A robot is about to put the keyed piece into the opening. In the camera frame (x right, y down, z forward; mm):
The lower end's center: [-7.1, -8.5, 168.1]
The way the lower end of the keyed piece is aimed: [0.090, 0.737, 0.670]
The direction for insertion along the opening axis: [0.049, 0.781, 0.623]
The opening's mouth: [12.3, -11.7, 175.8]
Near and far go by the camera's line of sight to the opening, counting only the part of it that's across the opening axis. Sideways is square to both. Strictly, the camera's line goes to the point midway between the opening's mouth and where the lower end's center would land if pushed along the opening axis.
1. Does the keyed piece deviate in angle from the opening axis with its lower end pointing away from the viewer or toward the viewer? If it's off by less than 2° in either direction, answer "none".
away
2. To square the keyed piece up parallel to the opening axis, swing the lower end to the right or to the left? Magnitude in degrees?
left, 2°
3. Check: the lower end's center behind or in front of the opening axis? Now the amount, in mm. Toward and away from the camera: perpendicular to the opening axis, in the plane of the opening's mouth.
in front, 7.8 mm
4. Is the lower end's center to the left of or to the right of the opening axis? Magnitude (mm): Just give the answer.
left, 19.4 mm
